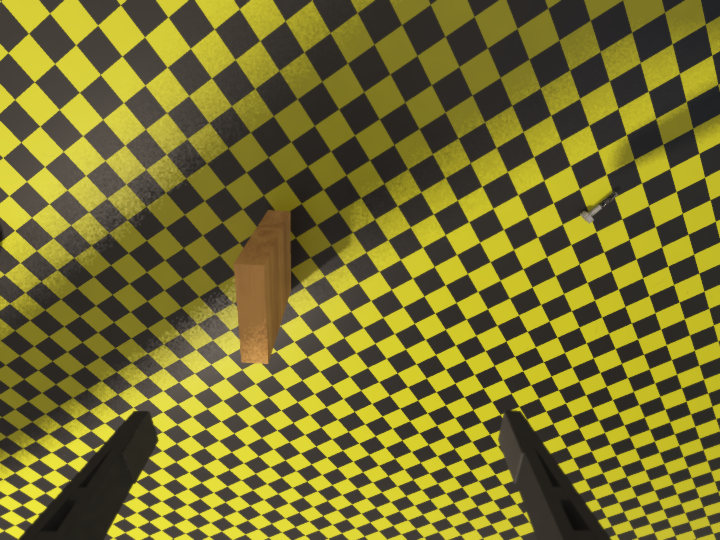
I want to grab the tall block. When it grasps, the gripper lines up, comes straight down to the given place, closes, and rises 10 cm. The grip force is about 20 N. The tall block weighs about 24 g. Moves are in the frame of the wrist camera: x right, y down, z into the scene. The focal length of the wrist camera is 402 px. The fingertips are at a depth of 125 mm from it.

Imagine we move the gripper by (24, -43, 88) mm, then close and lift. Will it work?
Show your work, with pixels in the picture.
Open fingertips: (285, 280) and (488, 279)
Their height above the table: 21 mm
Way in: a finger hits the tall block at (267, 342).
Answer: No.
